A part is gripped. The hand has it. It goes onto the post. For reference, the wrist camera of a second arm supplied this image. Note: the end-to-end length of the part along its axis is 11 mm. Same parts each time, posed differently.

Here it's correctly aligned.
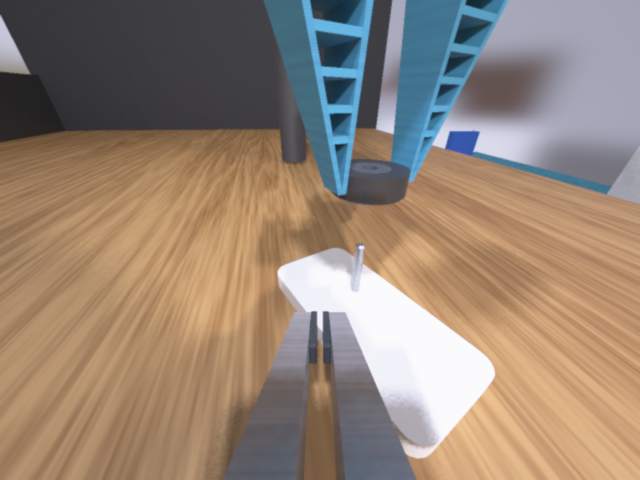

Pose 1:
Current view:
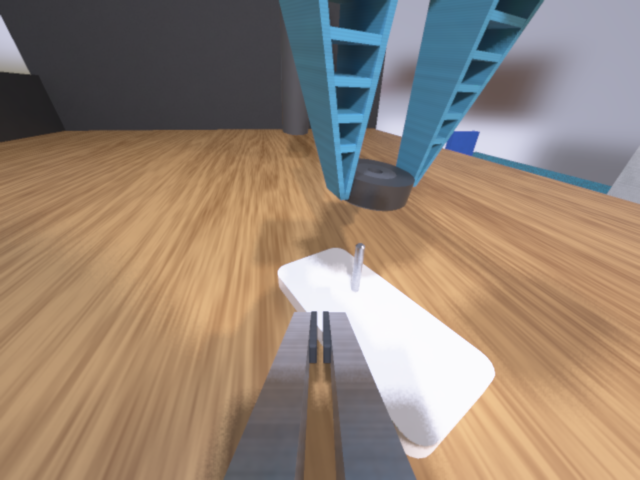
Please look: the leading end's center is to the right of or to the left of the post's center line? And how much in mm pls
1 mm right
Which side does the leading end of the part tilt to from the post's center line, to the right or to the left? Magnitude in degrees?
8 degrees left
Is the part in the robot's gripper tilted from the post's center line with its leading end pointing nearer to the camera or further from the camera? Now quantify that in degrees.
2 degrees further
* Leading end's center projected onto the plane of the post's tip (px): (362, 245)

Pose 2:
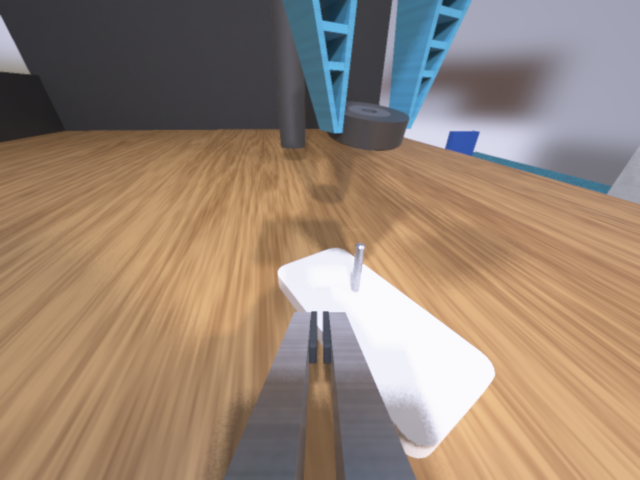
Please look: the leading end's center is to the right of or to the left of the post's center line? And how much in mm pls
5 mm left
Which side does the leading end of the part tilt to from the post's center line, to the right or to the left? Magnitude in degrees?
7 degrees left
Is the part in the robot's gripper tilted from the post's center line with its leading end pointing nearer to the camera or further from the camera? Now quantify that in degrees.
8 degrees further
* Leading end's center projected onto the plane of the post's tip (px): (353, 234)

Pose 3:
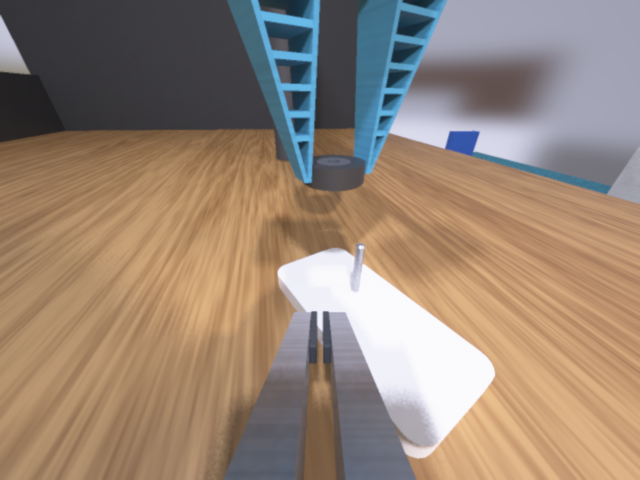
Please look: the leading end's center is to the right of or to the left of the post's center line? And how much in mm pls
18 mm left
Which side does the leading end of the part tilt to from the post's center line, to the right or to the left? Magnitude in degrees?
1 degree right
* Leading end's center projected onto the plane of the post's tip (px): (331, 222)

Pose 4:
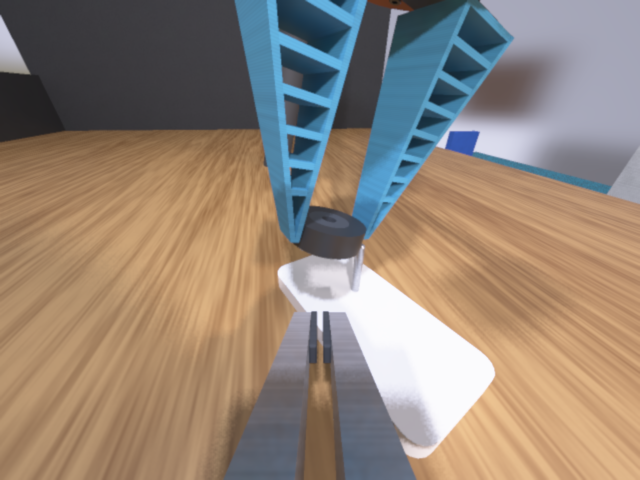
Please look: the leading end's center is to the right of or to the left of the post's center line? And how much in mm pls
19 mm left
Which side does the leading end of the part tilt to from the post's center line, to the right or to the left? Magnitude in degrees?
11 degrees left
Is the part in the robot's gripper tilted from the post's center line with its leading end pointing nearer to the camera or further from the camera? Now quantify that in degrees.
8 degrees nearer
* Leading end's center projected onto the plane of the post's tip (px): (323, 256)
